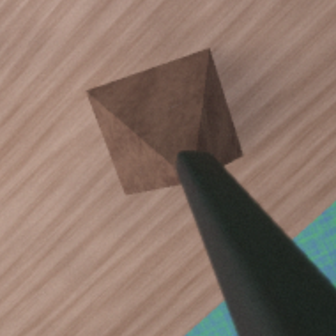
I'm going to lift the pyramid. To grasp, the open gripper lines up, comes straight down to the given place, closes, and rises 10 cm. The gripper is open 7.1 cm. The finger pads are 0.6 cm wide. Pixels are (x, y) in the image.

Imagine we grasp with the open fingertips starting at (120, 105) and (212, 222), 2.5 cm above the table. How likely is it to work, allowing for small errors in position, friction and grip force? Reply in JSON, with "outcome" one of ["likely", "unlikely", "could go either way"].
{"outcome": "could go either way"}
